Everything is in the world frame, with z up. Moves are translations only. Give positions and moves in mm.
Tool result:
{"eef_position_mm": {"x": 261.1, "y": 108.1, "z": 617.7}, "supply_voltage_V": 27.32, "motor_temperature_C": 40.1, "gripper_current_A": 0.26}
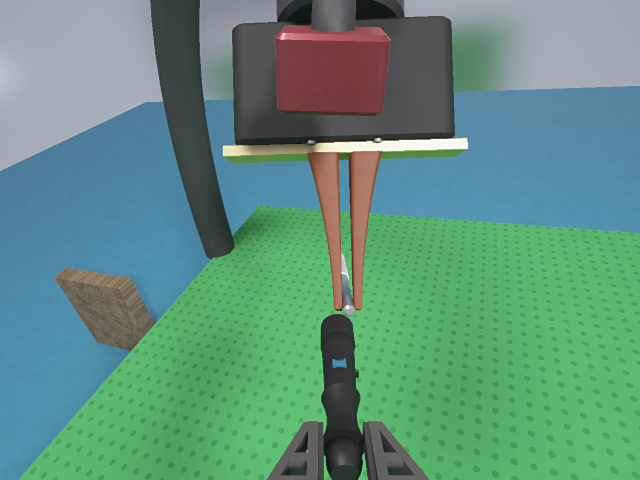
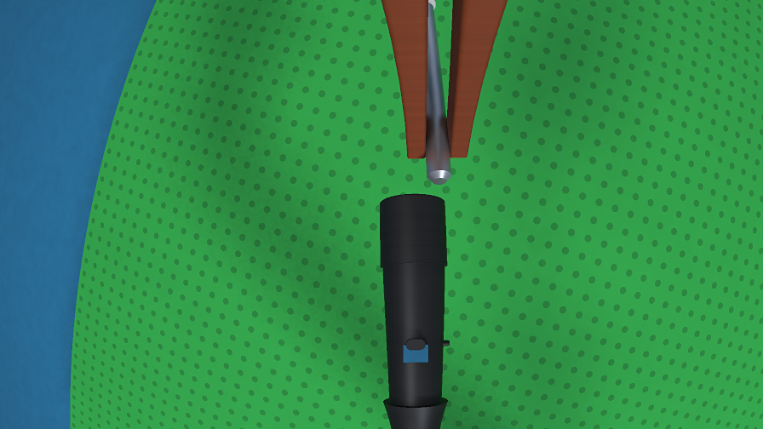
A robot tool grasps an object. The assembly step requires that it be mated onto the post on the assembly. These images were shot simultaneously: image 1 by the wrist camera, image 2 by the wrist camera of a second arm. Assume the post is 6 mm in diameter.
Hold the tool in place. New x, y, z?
{"x": 261.1, "y": 108.1, "z": 617.7}
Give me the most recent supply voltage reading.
27.32 V
